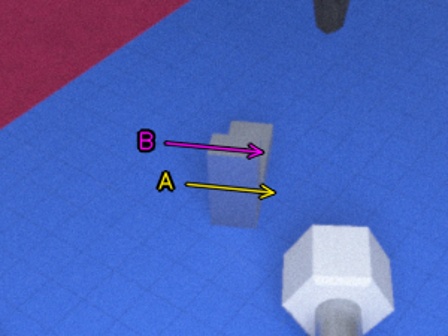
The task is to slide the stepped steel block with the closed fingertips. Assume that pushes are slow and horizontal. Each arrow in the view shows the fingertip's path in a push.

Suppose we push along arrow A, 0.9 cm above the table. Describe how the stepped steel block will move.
It slides, and turns counterclockwise by about 45° (seen from above).
